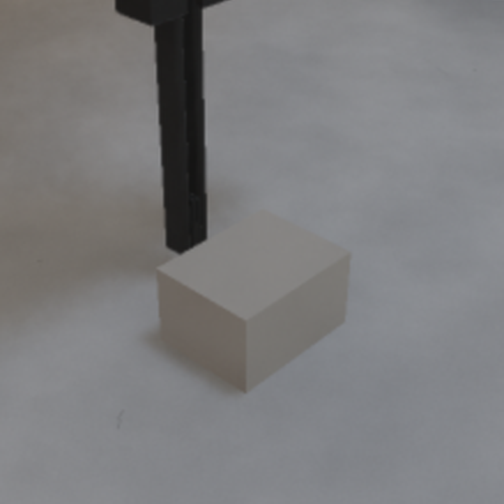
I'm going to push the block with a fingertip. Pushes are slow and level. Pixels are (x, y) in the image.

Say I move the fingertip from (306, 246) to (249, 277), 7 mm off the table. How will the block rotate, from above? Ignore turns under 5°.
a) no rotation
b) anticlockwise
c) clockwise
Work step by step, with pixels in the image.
In the image, it goes mostly left.
The center of mass is at (254, 296). Projected to the push's height, it's at (254, 313).
The push's line passes above the center of mass.
Pushing left, above the center of mass, turns it counterclockwise.
Answer: b
